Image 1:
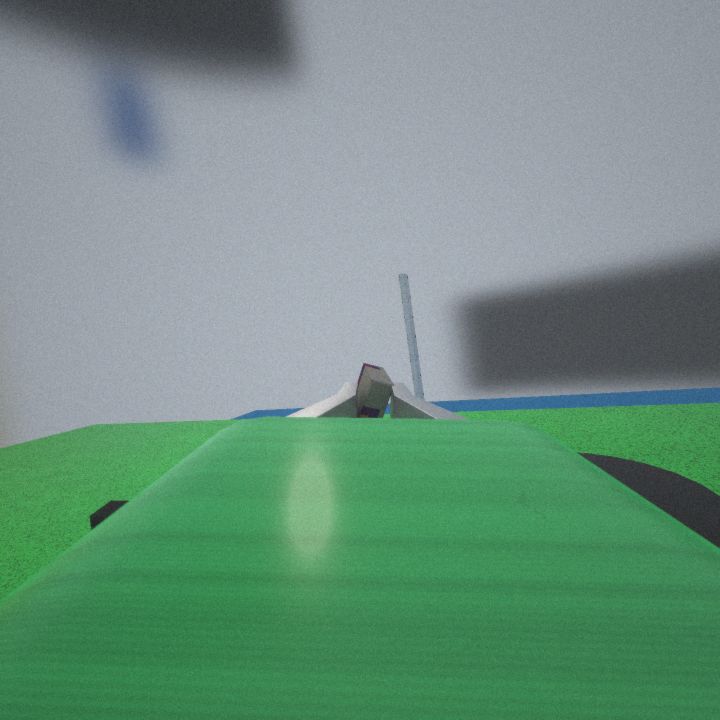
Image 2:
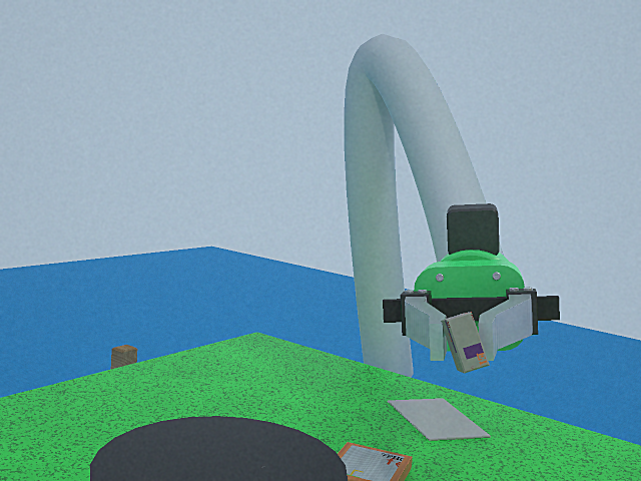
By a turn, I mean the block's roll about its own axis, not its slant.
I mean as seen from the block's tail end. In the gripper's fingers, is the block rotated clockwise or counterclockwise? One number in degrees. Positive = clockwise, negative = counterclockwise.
17

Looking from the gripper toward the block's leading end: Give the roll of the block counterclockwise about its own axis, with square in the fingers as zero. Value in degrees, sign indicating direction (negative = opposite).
-17

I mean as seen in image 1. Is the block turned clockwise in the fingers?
Yes

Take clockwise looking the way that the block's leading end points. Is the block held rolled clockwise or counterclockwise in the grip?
Clockwise
